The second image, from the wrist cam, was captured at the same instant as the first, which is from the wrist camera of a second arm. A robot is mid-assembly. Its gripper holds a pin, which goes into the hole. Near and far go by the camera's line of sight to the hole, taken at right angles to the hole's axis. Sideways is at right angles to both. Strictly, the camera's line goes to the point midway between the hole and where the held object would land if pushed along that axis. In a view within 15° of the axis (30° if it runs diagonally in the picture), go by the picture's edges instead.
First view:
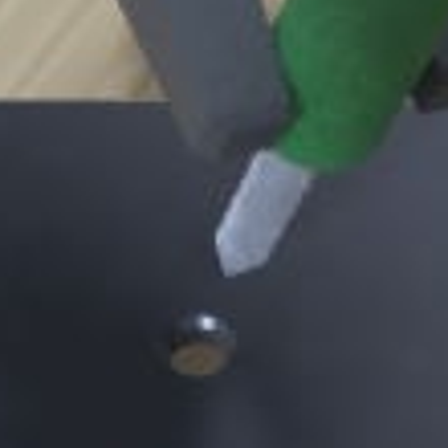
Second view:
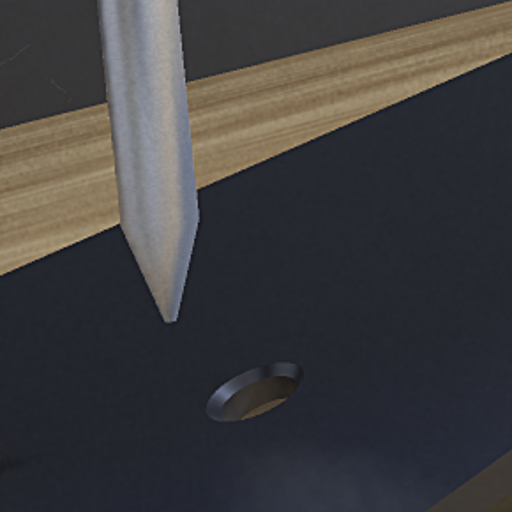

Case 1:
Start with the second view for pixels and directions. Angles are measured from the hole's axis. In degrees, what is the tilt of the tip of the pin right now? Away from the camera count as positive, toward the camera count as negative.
-16°
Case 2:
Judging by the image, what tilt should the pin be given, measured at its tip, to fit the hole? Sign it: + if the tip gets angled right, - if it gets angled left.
17°
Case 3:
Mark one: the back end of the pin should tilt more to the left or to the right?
left
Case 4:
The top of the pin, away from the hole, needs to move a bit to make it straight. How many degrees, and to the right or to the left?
17° to the left
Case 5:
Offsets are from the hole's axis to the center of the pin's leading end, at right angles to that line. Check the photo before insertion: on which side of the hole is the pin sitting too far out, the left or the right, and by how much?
The left, 3 mm
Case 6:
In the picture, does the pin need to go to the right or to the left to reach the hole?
It needs to go to the right.
